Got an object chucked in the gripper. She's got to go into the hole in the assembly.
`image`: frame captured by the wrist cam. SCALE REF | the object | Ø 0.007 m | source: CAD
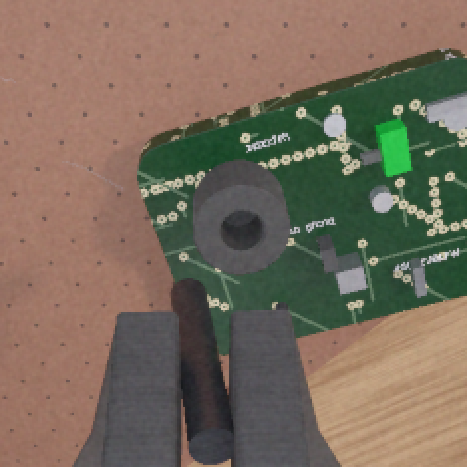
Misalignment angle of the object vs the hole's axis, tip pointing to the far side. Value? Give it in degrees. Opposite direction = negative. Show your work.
If it were straight, the object would be seen about 31° from end-on
It's seen about 30° from end-on
Its back end leans 31 - 30 = 1° to the near side, so its tip points to the far side
So: +1
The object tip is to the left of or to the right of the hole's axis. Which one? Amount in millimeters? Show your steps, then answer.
Tip at (188, 294), hole at (241, 232)
Gap along the axis ≈ 13.8 mm
Pushed straight in, it lands at (188, 260)
Its miss has a component of 54.0 px left
Scale that way ≈ 4.9 px/mm
Offset = 54.0 / 4.9 = 11.0 mm
So: 11.0 mm left
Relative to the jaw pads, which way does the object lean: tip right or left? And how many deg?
5° left
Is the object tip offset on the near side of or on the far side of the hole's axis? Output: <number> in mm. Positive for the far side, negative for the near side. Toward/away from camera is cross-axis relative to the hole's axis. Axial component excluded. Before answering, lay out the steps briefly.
Tip at (188, 294), hole at (241, 232)
Gap along the axis ≈ 13.8 mm
Pushed straight in, it lands at (188, 260)
Its miss has a component of 25.0 px to the far side
Scale that way ≈ 4.41 px/mm
Offset = 25.0 / 4.41 = 5.7 mm
So: +5.7
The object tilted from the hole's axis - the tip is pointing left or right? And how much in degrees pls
5° left
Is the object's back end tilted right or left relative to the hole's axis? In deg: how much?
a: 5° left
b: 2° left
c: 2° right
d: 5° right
d
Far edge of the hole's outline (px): (242, 252)
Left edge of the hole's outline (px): (219, 233)
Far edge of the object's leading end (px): (189, 310)
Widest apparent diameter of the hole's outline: 44 px
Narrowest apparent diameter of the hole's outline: 40 px
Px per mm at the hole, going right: 5.0
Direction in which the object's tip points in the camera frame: [-0.10, -0.57, 0.82]
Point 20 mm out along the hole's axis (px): (247, 282)
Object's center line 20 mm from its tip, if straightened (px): (187, 355)
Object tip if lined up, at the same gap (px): (245, 265)
